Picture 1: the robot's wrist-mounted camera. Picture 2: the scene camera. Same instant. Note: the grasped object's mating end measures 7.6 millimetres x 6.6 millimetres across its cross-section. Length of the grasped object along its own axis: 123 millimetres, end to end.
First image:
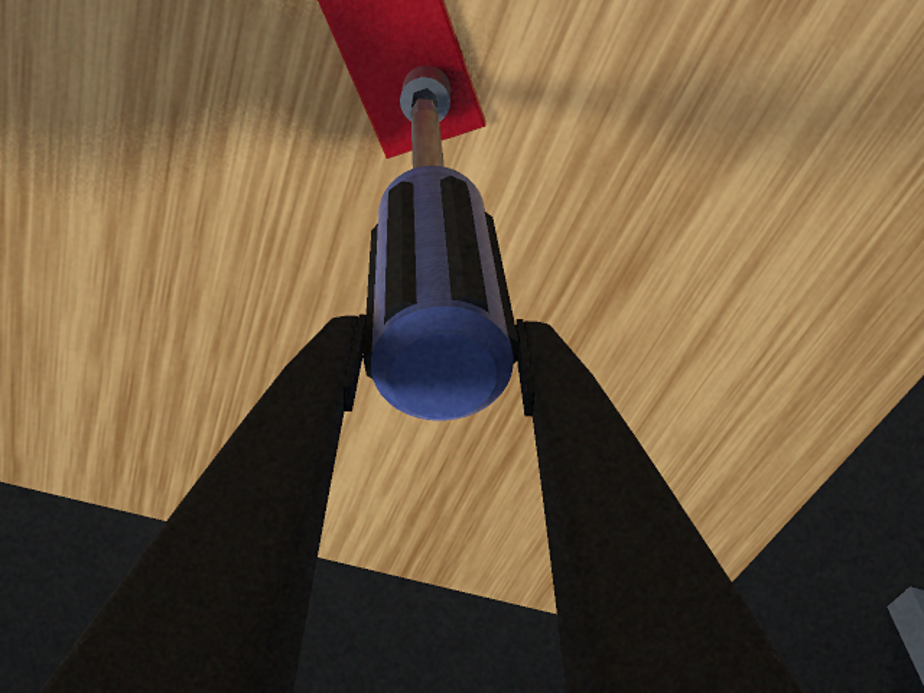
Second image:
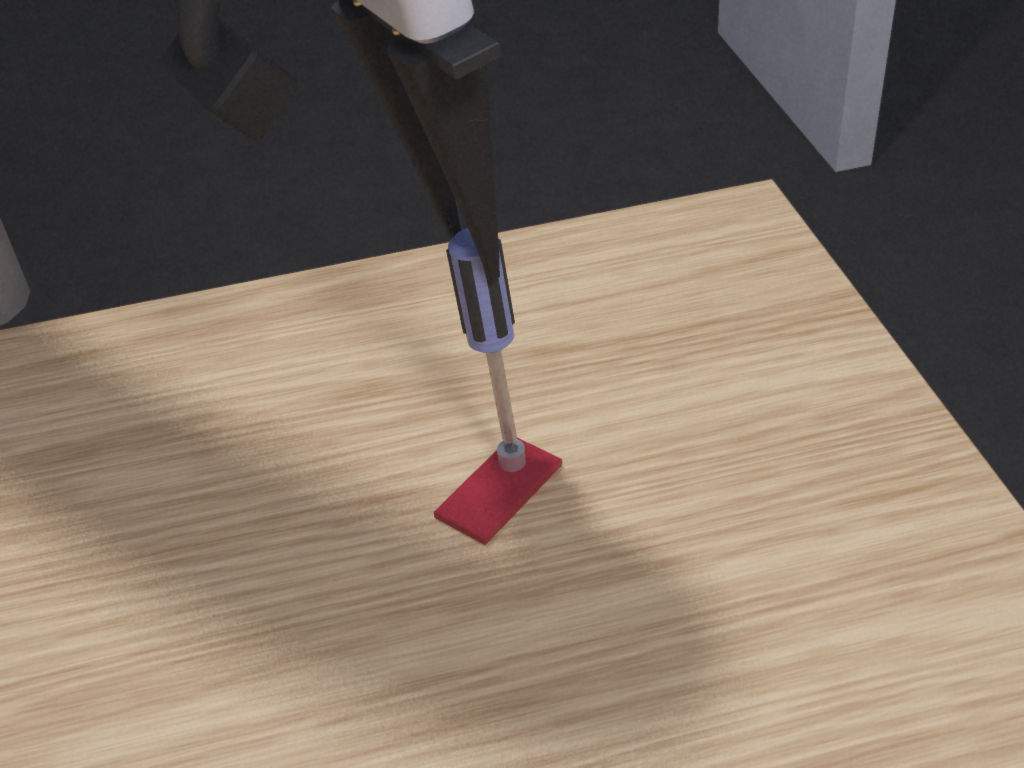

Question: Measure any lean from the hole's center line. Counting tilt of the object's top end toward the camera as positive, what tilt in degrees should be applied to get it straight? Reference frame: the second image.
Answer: 3°

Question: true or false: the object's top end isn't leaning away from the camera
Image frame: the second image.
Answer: false

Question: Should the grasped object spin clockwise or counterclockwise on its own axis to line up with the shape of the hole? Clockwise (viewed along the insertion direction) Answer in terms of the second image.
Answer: Counterclockwise

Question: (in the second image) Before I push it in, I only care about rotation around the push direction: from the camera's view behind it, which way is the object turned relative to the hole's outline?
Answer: Clockwise

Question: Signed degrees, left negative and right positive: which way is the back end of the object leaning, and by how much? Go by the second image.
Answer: -4°

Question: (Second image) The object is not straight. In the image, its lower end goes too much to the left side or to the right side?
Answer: right
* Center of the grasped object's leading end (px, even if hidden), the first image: x=424, y=110
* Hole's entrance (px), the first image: x=425, y=102
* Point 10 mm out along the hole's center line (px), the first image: x=423, y=115
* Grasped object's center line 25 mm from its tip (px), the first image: x=426, y=143
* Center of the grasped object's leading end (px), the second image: x=510, y=439
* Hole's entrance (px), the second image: x=510, y=448
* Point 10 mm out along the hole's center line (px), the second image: x=509, y=434
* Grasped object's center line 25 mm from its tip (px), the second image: x=503, y=402
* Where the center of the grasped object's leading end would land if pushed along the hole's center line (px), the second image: x=510, y=447
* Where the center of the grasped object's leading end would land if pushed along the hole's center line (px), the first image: x=425, y=102

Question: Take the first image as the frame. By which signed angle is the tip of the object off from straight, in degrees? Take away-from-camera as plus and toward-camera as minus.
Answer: +2°
